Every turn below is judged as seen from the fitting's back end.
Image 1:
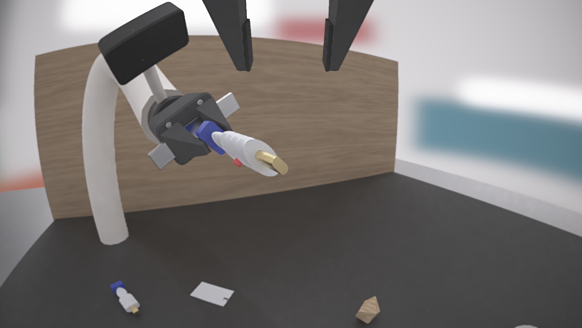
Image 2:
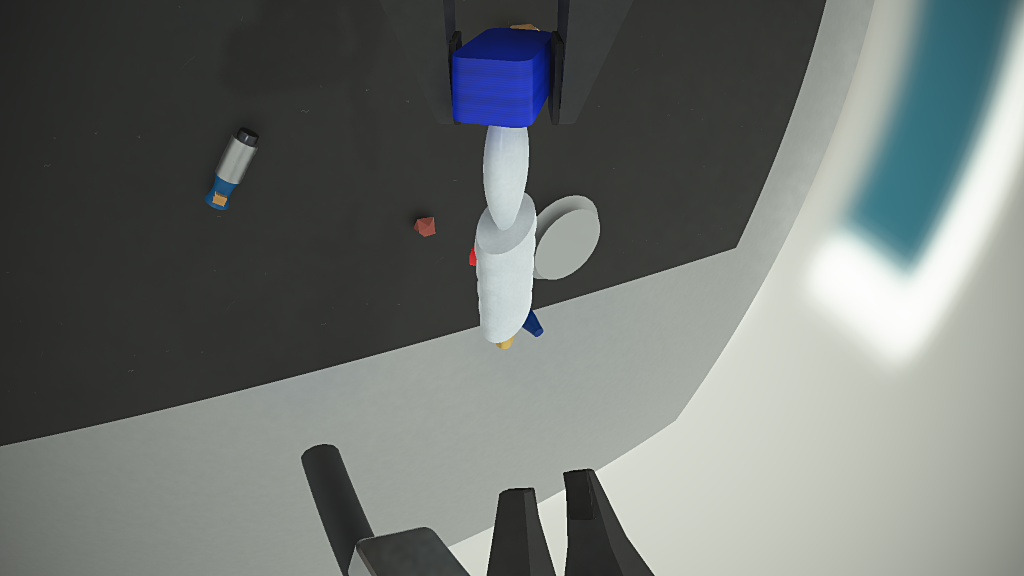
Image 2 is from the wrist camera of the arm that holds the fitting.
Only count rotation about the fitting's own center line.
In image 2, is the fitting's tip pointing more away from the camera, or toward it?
away

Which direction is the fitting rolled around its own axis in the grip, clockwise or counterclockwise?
clockwise

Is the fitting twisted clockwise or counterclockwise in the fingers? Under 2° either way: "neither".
clockwise

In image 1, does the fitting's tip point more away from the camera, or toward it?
toward
